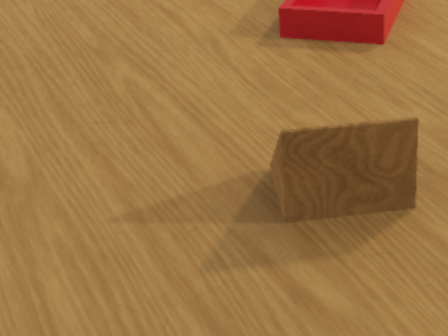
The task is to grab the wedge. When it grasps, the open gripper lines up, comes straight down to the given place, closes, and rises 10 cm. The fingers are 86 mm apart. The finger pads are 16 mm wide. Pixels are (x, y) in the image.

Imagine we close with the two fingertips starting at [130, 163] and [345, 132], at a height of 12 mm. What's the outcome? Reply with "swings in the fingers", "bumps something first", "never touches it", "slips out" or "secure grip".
never touches it
